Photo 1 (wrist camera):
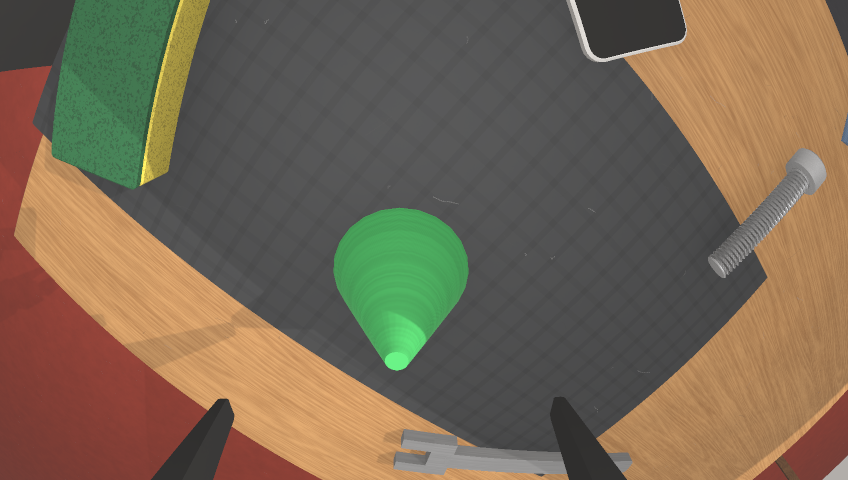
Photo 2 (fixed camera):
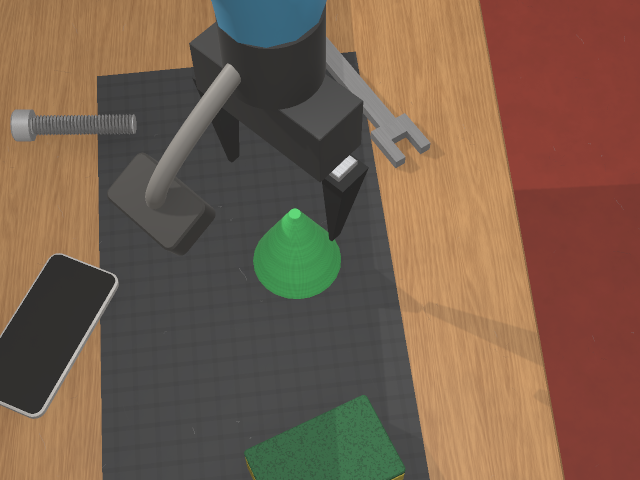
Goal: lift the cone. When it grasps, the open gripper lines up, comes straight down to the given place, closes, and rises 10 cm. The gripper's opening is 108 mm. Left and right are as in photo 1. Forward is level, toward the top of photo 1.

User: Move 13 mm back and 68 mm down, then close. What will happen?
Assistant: It's held firmly, and lifts cleanly.
